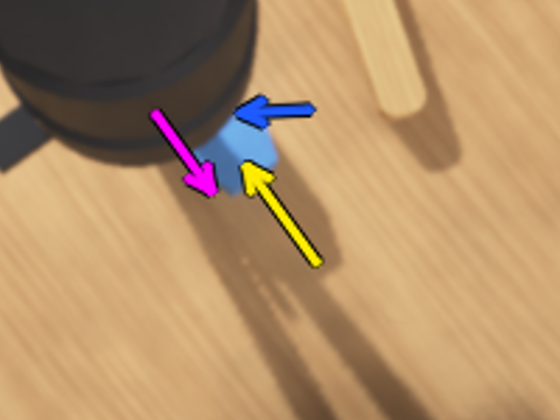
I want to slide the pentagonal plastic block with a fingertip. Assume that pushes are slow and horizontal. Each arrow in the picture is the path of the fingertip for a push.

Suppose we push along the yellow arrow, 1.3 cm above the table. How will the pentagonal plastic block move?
It slides along with almost no turn.
